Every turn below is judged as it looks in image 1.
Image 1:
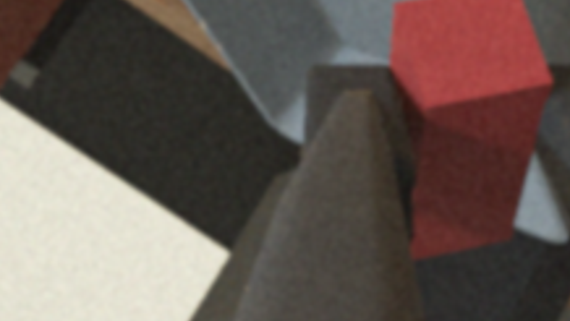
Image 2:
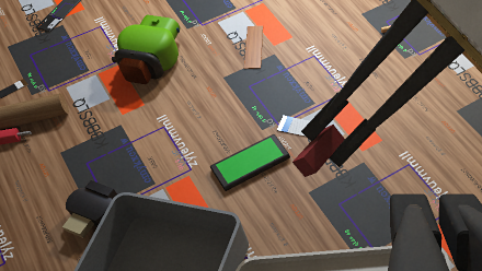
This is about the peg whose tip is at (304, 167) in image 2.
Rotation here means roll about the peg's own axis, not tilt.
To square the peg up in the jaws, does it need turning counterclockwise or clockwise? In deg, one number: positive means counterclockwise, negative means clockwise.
-13

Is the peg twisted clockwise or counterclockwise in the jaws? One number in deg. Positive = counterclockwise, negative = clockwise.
13
